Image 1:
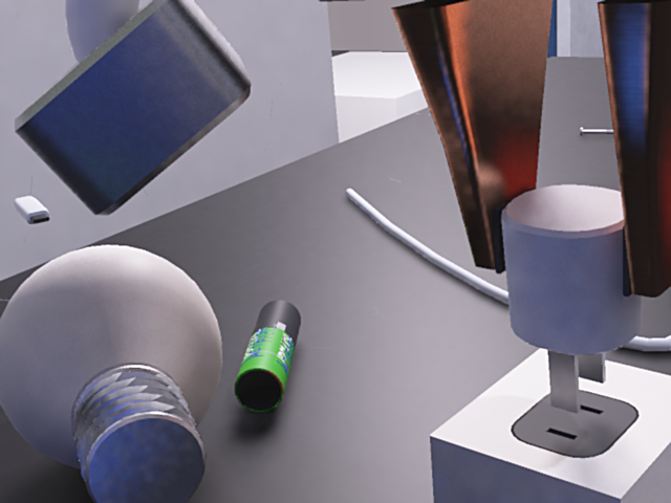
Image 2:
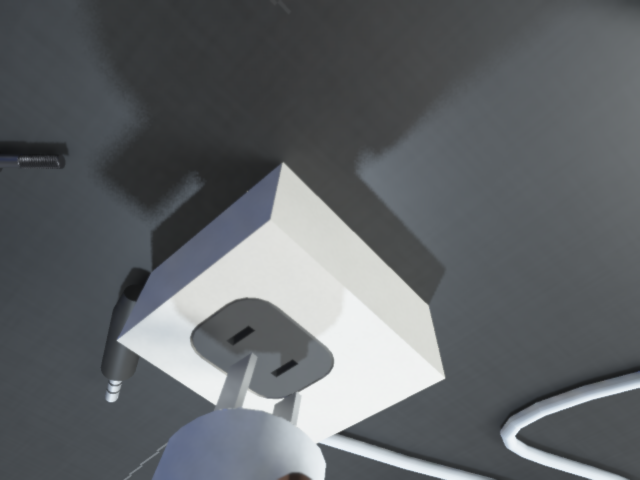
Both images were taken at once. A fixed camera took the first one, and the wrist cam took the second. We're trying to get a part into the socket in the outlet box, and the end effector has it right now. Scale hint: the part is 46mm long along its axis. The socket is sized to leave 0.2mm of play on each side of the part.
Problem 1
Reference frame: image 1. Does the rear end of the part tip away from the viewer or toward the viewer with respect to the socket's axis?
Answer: toward
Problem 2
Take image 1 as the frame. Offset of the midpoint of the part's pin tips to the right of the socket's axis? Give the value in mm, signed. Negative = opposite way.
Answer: +0.8
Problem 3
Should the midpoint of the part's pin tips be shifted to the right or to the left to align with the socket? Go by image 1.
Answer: left
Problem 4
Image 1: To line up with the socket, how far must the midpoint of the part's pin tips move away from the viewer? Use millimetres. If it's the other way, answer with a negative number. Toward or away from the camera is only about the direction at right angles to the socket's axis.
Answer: -1.8
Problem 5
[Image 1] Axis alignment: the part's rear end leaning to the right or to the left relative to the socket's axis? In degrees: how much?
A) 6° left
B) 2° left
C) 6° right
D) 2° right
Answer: B
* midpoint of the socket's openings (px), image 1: [575, 421]
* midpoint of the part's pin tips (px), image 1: [579, 394]
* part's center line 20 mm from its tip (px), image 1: [574, 316]
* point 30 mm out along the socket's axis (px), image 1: [575, 297]
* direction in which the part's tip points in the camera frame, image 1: [0.15, 0.90, 0.41]
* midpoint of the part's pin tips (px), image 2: [266, 379]
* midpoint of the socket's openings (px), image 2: [263, 352]
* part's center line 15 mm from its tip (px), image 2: [249, 445]
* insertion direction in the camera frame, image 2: [0.03, -0.55, 0.83]
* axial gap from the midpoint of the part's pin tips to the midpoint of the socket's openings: 5.8 mm
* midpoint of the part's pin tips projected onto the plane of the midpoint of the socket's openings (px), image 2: [270, 357]
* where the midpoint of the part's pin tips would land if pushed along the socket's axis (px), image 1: [579, 417]
